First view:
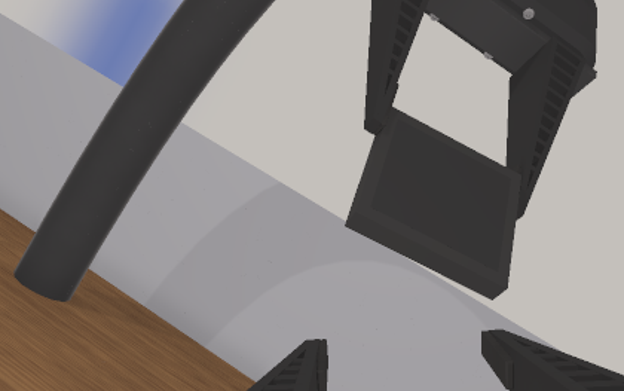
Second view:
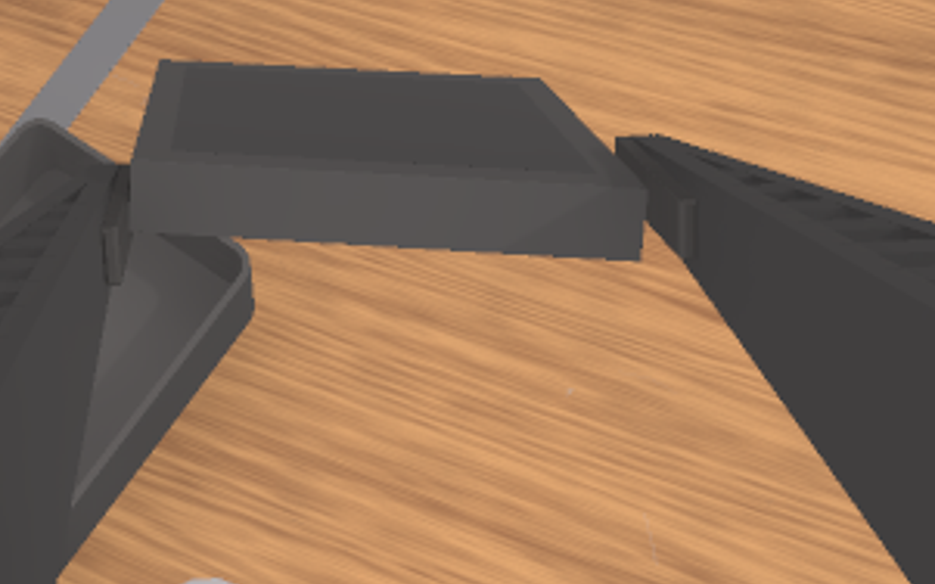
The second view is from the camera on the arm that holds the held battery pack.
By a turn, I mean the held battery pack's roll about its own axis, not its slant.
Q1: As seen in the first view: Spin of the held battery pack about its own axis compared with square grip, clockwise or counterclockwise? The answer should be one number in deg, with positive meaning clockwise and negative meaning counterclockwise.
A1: -6.5

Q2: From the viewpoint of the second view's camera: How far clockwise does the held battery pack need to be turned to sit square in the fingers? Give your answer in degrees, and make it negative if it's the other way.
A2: -6.5

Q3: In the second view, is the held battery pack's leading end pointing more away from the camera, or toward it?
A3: Away

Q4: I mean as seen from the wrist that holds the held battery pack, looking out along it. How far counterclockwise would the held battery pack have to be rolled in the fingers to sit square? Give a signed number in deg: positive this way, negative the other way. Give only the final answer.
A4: 6.5
